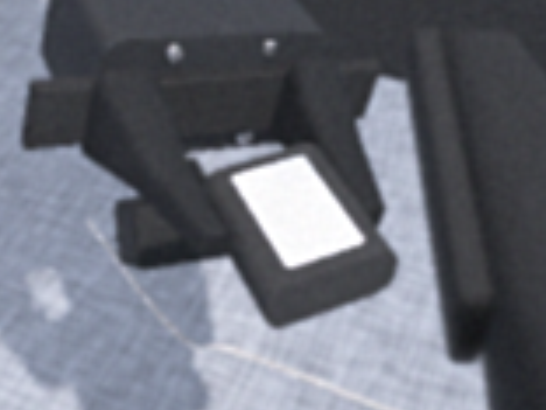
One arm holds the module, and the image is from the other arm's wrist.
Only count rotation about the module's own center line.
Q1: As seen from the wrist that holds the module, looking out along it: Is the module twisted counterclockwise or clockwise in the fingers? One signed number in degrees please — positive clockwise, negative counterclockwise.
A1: 13
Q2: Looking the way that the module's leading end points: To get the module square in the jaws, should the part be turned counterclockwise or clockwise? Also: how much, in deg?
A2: 13 degrees counterclockwise
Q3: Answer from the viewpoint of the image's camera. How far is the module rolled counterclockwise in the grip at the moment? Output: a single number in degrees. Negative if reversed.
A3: 13
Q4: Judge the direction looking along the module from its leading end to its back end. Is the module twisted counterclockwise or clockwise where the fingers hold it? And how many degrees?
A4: 13 degrees counterclockwise
